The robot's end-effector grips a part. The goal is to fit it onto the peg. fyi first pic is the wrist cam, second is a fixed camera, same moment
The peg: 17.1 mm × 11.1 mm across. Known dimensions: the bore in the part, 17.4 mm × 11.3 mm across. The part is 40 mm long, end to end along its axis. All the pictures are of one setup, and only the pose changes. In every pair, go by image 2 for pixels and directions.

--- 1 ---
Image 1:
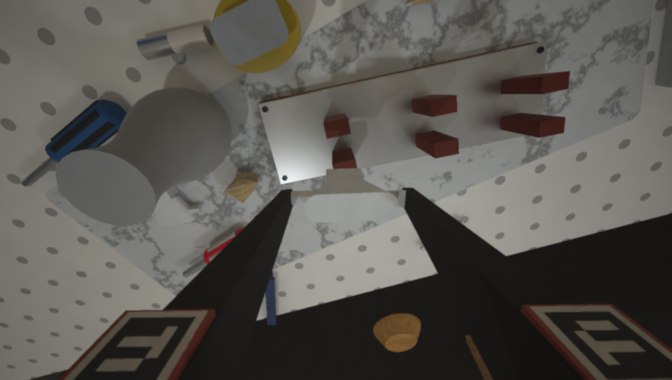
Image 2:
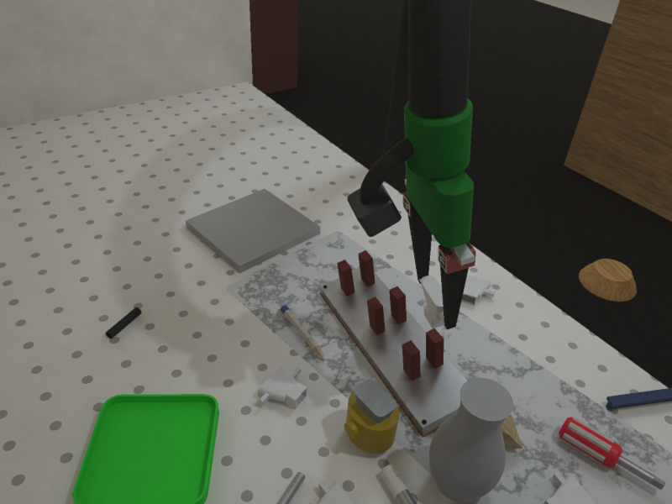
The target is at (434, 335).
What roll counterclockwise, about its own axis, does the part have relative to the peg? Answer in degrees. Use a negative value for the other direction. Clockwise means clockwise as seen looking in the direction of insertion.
-10.6

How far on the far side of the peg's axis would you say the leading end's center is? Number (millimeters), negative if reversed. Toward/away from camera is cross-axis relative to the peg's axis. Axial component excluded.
-2.7

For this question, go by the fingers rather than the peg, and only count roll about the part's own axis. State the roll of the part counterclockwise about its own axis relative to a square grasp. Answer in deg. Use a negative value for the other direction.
0.0
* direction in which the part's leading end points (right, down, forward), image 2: [0.12, 0.76, 0.64]
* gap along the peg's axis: 29.2 mm

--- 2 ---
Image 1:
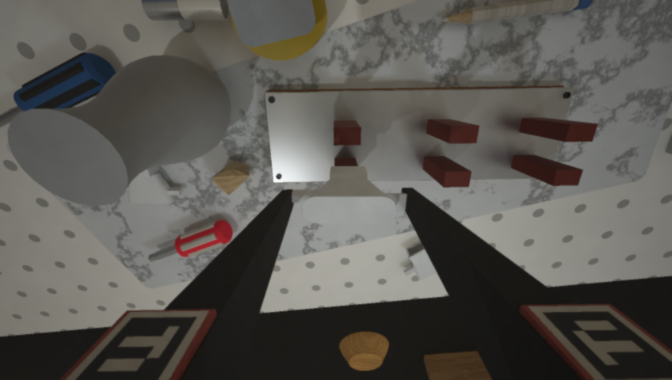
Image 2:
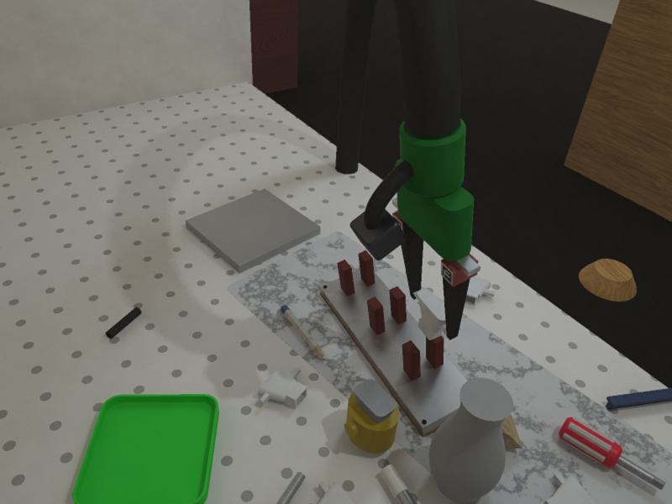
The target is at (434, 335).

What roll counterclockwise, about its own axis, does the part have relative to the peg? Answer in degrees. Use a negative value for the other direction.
0.0

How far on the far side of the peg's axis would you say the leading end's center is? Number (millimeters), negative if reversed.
-3.4

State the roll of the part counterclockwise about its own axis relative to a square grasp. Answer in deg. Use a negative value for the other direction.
0.1
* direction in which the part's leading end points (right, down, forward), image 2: [0.01, 0.74, 0.67]
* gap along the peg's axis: 12.0 mm

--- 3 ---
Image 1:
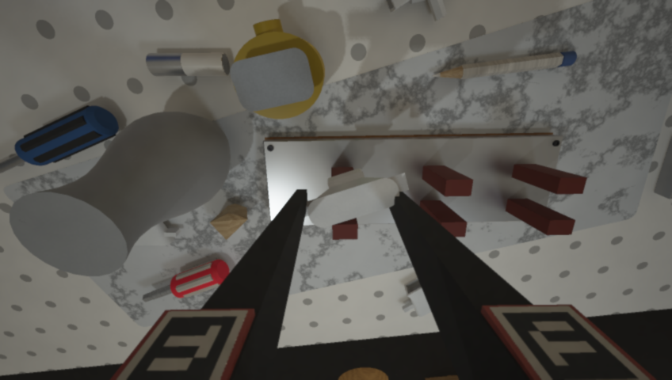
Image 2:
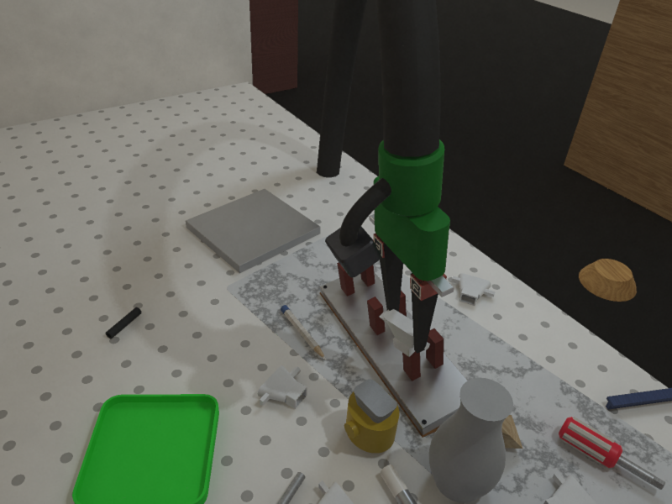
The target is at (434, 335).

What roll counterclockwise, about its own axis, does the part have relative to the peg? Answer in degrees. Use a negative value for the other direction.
16.7

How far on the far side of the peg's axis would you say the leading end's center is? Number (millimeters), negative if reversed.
-17.2

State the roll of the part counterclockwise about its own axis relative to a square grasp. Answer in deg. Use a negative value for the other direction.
16.8
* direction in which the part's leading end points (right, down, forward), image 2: [0.17, 0.71, 0.68]
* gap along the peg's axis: 3.6 mm

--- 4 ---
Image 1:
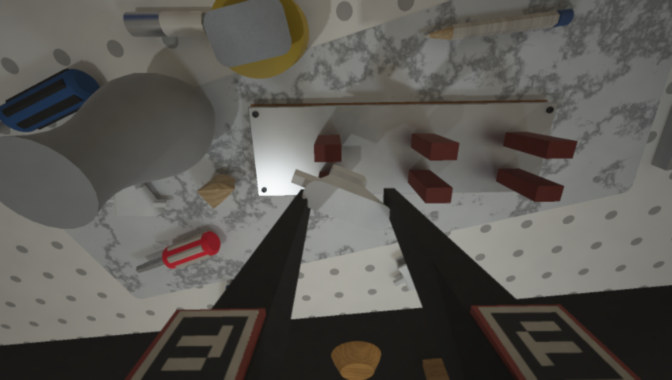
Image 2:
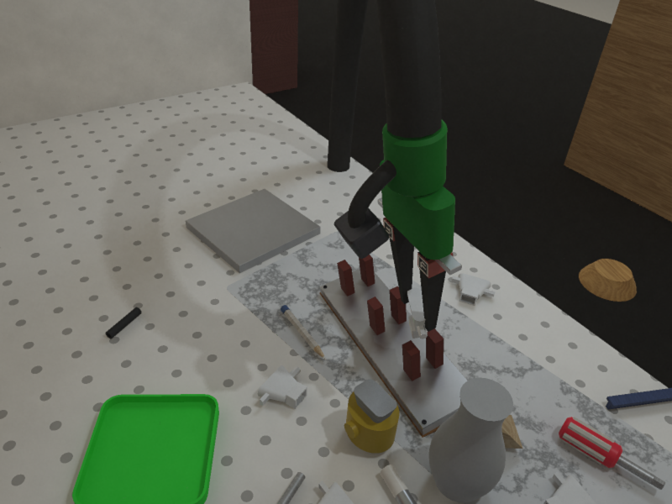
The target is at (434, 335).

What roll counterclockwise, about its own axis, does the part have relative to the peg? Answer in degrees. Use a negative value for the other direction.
-22.8

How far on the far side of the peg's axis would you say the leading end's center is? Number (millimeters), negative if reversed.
1.0

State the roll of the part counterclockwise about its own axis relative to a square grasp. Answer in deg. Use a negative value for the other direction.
-22.8
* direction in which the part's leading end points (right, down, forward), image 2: [0.11, 0.73, 0.68]
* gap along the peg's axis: 8.1 mm

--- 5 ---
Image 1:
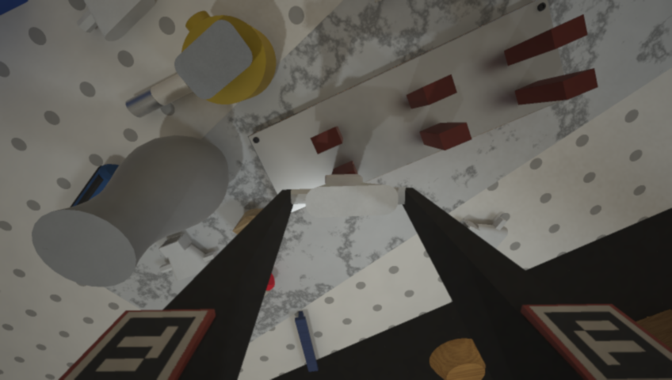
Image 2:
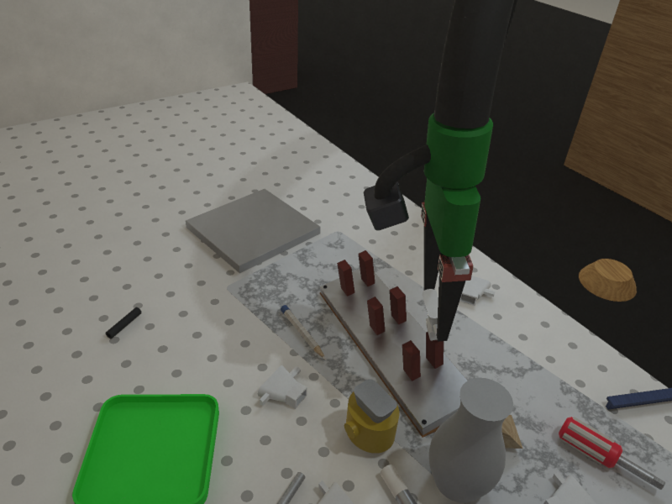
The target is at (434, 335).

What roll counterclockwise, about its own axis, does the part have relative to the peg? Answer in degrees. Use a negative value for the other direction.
-23.1

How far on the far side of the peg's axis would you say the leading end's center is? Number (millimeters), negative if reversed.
-1.5

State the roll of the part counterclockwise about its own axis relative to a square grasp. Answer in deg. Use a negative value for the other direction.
0.0
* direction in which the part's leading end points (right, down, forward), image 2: [0.18, 0.80, 0.57]
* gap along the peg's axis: 7.1 mm
